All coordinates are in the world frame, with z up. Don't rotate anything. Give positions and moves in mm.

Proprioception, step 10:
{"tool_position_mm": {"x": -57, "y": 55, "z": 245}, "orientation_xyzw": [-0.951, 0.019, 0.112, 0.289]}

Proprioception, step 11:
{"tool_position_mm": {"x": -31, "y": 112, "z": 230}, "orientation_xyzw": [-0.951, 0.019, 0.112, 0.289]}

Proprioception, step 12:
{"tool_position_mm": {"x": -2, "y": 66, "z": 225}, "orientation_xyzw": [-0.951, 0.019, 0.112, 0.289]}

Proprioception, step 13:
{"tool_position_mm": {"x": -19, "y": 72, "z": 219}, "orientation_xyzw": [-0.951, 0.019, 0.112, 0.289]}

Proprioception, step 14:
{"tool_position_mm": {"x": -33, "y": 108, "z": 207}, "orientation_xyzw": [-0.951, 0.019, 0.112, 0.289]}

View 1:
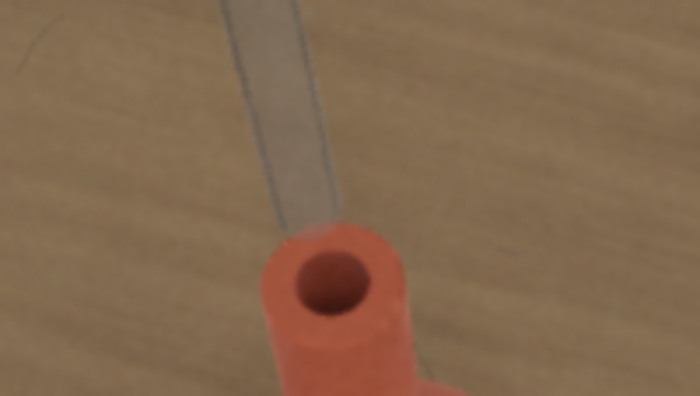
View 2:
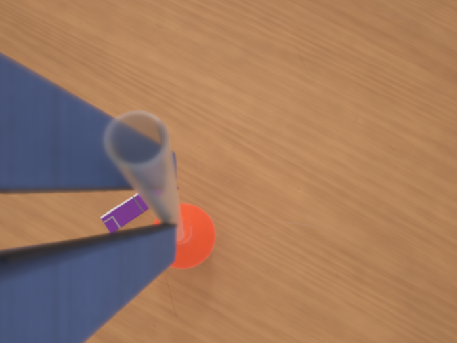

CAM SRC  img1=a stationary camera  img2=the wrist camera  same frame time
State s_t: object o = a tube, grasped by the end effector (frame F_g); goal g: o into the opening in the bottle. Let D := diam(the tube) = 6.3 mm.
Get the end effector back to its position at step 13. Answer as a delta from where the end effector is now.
{"x": 14, "y": -36, "z": 12}
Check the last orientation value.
[-0.951, 0.019, 0.112, 0.289]
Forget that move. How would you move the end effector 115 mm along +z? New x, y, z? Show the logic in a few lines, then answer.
Now at {"x": -33, "y": 108, "z": 207}
Move by {"x": 0, "y": 0, "z": 115}
x: -33 + 0 = -33
y: 108 + 0 = 108
z: 207 + 115 = 322
Answer: {"x": -33, "y": 108, "z": 322}
